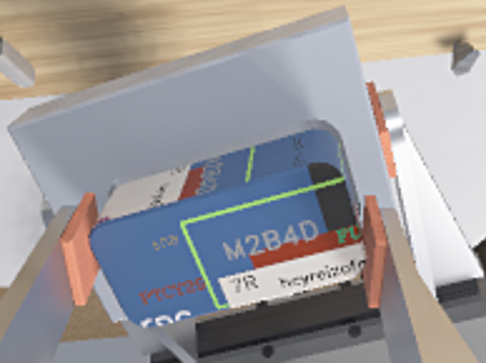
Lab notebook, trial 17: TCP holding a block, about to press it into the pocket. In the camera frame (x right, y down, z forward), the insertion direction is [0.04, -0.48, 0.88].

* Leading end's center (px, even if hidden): (235, 209)
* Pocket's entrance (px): (234, 204)
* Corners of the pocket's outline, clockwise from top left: (100, 181), (334, 112), (366, 227), (150, 283)
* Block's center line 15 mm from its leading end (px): (229, 239)
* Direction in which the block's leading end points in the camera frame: [0.04, -0.48, 0.88]
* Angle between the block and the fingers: 4°
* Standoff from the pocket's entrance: 2.9 mm
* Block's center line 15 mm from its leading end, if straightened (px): (229, 239)
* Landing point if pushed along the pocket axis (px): (236, 203)
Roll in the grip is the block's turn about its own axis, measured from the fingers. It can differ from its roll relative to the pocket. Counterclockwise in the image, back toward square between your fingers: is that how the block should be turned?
No
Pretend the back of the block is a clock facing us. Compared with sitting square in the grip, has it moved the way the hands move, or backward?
It has moved backward, 18°.
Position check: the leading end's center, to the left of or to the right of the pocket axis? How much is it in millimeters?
Right, 0.2 mm
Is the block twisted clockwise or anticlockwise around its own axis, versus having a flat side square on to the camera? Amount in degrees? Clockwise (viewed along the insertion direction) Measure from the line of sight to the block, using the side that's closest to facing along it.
Anticlockwise, 29°
